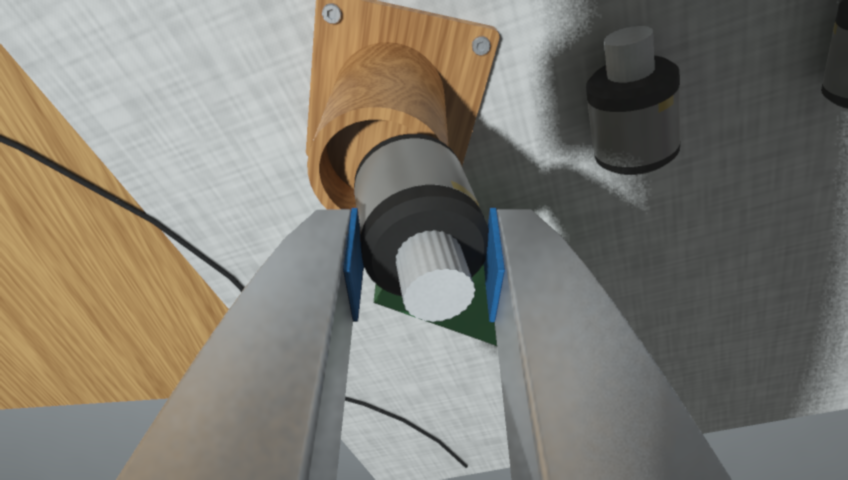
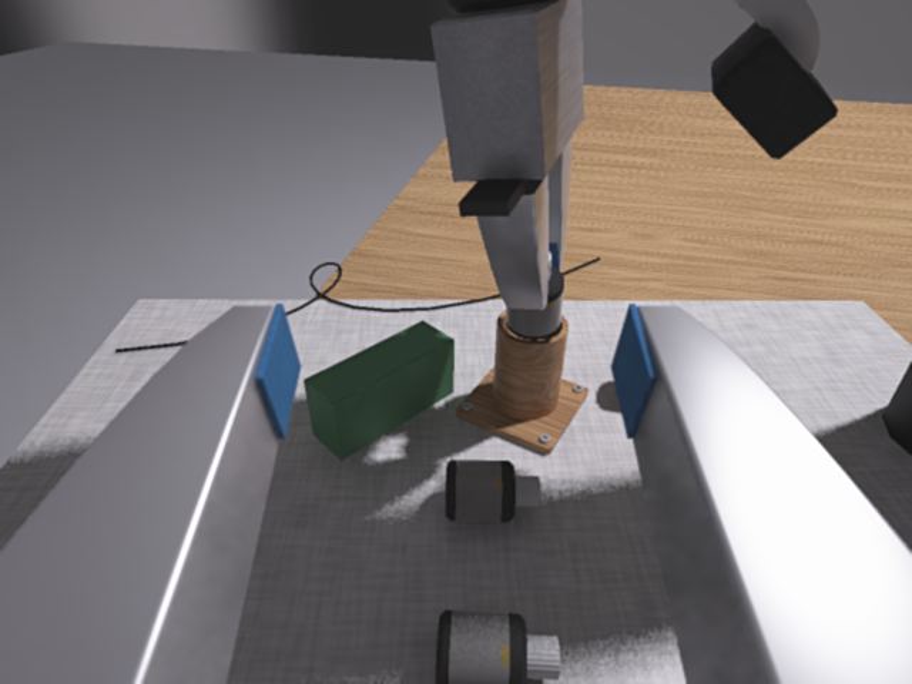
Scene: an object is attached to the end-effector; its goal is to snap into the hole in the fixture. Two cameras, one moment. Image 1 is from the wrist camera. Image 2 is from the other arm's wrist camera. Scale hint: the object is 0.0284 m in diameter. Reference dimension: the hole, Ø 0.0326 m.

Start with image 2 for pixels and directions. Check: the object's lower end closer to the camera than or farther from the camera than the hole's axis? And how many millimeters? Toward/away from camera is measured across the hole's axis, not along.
8 mm closer
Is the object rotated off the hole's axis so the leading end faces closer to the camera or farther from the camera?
Farther
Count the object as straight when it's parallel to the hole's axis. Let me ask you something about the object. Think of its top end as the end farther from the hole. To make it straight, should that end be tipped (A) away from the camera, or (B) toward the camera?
A
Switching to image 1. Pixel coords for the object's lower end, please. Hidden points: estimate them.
(407, 179)
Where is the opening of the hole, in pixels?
(379, 175)
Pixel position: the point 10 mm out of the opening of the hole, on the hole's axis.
(376, 195)
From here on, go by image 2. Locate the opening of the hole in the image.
(532, 323)
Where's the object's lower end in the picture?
(532, 324)
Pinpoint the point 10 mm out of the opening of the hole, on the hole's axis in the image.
(534, 307)
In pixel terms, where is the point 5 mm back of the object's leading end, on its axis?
(533, 317)
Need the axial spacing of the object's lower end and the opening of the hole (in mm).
5
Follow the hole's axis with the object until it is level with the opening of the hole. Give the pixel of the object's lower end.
(531, 331)
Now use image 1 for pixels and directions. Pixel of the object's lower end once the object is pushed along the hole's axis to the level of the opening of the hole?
(408, 170)
